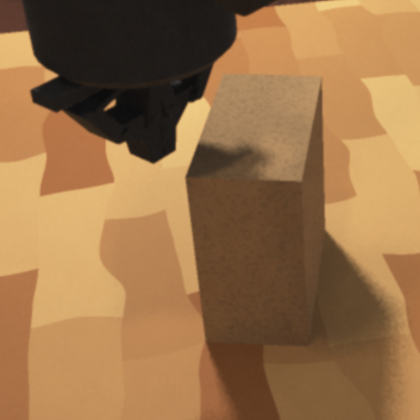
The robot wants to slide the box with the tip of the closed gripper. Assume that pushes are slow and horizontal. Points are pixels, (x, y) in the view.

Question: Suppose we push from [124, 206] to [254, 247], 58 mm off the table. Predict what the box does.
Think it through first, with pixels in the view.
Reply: In the view, it goes mostly right.
The center of mass is at [264, 206]. Projected to the push's height, it's at [263, 183].
The push's line passes below the center of mass.
Pushing right, below the center of mass, turns it counterclockwise.
Answer: It slides, and turns counterclockwise by about 50° (seen from above).
